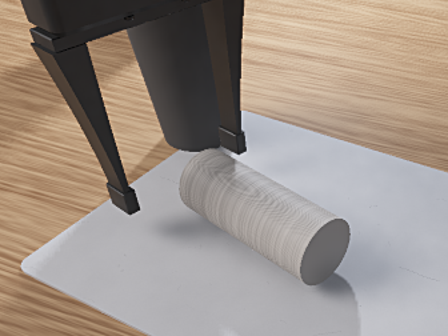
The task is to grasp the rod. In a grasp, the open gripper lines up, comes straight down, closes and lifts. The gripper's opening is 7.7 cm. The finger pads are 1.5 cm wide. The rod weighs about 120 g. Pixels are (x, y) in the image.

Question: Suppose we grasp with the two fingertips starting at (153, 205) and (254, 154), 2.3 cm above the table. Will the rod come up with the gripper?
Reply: Yes
